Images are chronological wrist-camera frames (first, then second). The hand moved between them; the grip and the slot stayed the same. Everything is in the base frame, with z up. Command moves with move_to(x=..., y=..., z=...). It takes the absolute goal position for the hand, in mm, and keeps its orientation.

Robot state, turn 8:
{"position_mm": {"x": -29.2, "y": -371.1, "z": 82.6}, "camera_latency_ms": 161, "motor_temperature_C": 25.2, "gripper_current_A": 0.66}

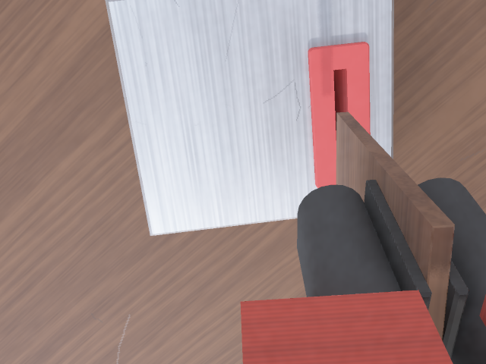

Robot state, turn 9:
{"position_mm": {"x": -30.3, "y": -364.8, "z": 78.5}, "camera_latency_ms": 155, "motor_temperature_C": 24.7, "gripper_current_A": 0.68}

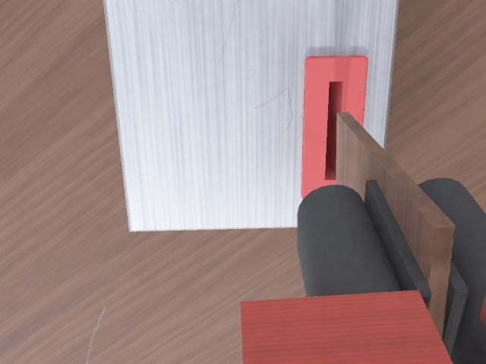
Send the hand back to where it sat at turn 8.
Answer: move_to(x=-29.2, y=-371.1, z=82.6)
